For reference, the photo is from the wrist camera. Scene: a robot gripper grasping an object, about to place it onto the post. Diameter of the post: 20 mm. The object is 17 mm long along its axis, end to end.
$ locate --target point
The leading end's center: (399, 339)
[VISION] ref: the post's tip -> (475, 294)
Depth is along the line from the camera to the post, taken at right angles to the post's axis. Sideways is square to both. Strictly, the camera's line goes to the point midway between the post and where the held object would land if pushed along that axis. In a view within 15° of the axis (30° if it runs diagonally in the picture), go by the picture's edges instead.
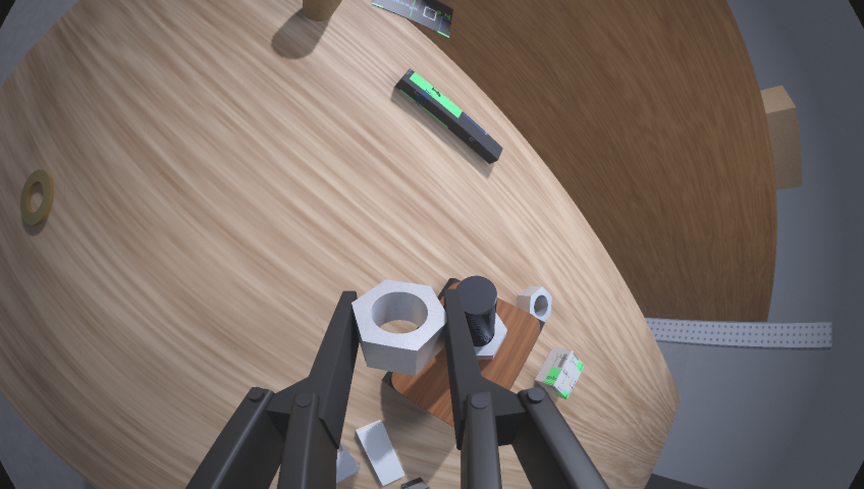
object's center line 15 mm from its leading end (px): (399, 315)
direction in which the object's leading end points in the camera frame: [-0.07, 0.82, 0.57]
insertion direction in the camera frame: [0.16, 0.52, 0.84]
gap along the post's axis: 8.3 mm
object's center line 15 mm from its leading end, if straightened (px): (389, 329)
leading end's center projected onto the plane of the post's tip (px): (404, 343)
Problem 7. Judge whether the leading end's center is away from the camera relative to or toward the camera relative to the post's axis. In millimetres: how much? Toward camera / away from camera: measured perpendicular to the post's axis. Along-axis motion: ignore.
toward, 7.2 mm
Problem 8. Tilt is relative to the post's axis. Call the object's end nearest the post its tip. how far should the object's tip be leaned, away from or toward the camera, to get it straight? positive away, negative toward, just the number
+18°
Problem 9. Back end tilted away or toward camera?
away
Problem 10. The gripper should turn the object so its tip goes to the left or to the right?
So the tip goes to the right.
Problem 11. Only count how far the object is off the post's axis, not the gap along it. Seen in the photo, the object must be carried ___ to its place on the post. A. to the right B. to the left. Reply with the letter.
A
